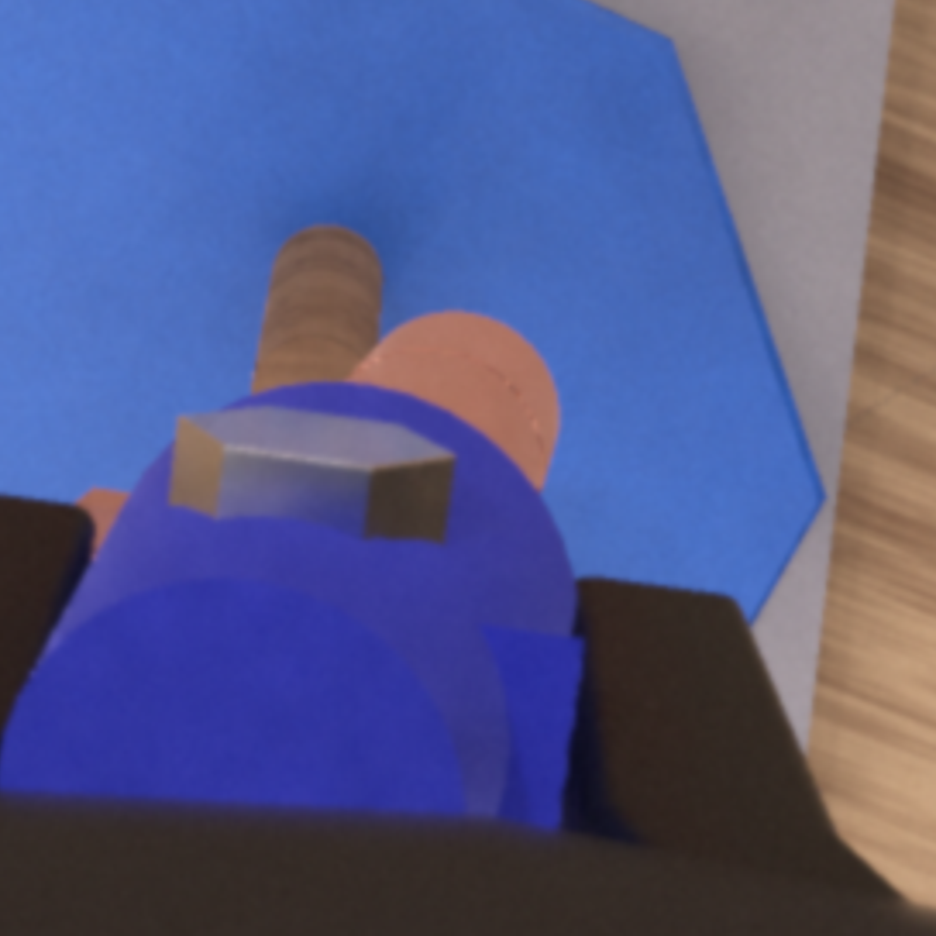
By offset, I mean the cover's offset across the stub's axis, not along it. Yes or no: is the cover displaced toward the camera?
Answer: Yes
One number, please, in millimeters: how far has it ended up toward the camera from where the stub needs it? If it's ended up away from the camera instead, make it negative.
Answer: +5 mm
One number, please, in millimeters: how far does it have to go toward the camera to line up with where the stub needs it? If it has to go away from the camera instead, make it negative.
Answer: -5 mm
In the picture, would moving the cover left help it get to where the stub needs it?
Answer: Yes
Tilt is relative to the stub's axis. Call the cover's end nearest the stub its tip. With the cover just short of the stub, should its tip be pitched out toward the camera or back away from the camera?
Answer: Out toward the camera
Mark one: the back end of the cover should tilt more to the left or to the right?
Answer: right
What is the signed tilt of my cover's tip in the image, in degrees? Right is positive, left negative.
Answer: 6°
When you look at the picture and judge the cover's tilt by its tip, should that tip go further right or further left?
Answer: The tip should go further left.
